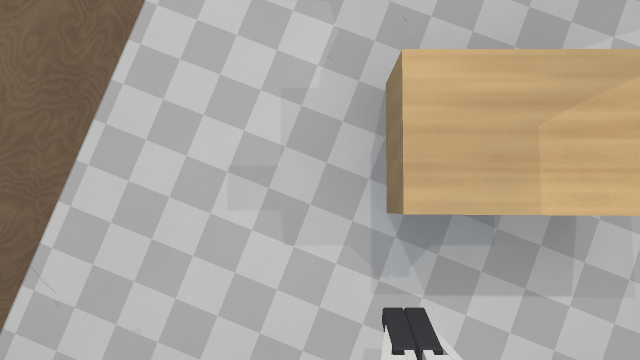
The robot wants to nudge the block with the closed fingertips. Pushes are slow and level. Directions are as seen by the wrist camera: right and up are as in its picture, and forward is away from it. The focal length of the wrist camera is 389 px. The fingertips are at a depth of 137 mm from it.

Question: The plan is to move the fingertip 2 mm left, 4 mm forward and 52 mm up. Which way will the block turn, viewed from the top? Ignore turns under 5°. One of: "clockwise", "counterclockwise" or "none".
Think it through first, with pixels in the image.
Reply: The push goes from (403, 315) to (396, 167).
In the image, it goes mostly up.
The center of mass is at (498, 140). Projected to the push's height, it's at (504, 138).
The push's line passes left of the center of mass.
Pushing up, left of the center of mass, turns it clockwise.
Answer: clockwise

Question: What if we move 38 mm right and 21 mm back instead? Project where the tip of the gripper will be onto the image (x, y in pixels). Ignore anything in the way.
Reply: (545, 340)
